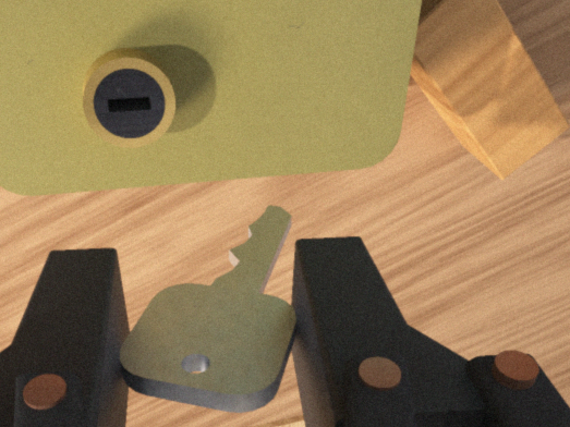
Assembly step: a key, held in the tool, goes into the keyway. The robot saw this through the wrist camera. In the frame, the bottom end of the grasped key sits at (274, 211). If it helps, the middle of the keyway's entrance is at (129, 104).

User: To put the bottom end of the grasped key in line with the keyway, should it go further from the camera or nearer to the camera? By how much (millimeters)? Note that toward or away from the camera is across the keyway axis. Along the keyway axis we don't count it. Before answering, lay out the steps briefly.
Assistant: Tip at (274, 211), keyway at (129, 104)
Gap along the axis ≈ 18.3 mm
Pushed straight in, it lands at (255, 171)
Its miss has a component of 103.7 px further from the camera
Scale that way ≈ 4.49 px/mm
Offset = 103.7 / 4.49 = 23.1 mm
Final answer: nearer, 23.1 mm

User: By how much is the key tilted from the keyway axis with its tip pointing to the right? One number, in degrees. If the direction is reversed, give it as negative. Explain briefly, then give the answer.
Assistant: Tip at (274, 211)
50 mm back along its center line: (192, 379)
If it were straight, that would be at (356, 385)
The difference has a component of 153.9 px to the left
At about 7.28 px/mm, that's 153.9 / 7.28 = 21.1 mm
Its tail end leans asin(21.1 / 50) = 25° that way, so its tip points to the right
Final answer: 25

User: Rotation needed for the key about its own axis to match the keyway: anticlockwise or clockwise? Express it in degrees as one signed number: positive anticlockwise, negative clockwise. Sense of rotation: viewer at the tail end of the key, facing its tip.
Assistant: -1
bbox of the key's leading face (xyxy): [268, 205, 280, 217]
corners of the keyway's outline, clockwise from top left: (107, 99), (150, 96), (151, 109), (108, 112)
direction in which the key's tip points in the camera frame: [0.28, -0.57, 0.77]
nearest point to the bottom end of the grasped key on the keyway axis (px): (134, 140)
